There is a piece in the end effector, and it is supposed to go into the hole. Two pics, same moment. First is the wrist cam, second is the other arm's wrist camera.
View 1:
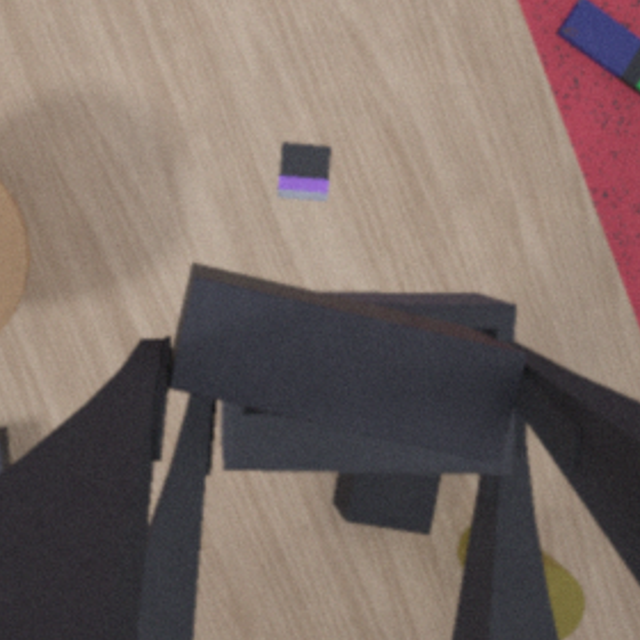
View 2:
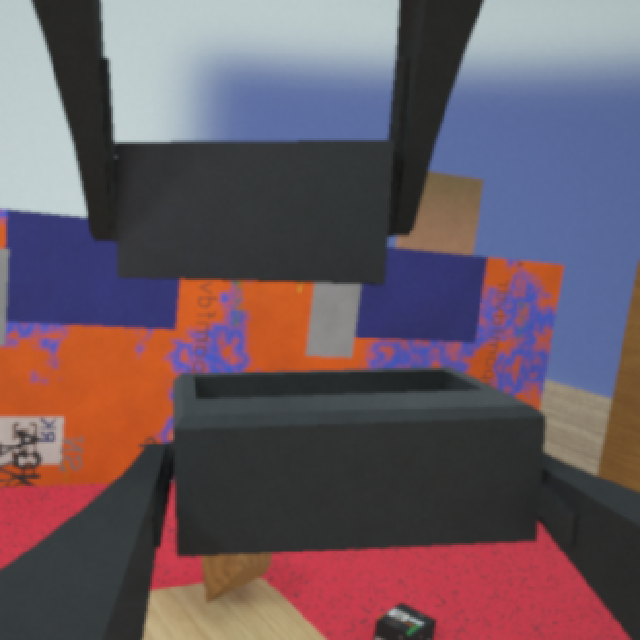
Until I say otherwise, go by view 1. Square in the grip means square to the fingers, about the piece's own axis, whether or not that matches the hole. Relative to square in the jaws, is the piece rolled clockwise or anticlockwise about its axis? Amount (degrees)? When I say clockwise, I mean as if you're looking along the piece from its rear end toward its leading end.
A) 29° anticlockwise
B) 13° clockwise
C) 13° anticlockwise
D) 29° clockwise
B
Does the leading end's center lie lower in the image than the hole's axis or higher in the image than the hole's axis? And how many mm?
8.6 mm higher
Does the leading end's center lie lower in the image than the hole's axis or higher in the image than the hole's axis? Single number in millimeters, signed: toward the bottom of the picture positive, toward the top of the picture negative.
-8.6
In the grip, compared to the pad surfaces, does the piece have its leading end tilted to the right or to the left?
Left
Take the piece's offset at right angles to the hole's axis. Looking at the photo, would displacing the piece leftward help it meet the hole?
No
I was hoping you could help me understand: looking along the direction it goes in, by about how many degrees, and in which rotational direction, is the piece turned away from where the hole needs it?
13° clockwise
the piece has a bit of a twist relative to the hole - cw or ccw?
cw
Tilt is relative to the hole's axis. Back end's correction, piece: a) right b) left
b
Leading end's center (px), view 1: (317, 339)
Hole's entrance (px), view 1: (369, 372)
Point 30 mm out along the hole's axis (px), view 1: (417, 418)
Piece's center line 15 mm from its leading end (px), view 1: (337, 360)
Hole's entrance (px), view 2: (330, 382)
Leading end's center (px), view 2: (251, 278)
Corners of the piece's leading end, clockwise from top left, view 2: (116, 277), (141, 272), (377, 278), (385, 285)
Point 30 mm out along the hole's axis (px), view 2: (332, 196)
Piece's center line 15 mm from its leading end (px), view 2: (253, 188)
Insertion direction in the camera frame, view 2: [0.02, 0.98, 0.17]
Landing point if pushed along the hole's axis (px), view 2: (252, 374)
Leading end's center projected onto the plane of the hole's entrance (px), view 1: (303, 323)
